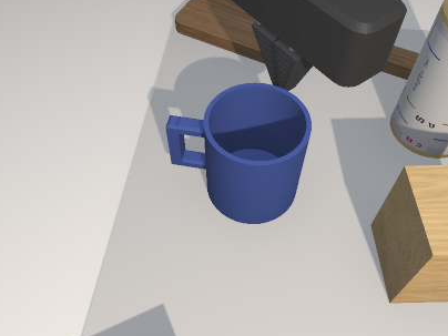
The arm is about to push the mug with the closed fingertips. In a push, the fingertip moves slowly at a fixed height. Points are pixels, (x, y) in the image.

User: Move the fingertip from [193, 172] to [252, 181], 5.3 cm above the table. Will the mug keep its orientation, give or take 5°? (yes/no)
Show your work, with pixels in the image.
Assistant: In the image, it goes mostly right.
The center of mass is at [245, 158]. Projected to the push's height, it's at [246, 143].
The push's line passes below the center of mass.
Pushing right, below the center of mass, turns it counterclockwise.
Answer: no
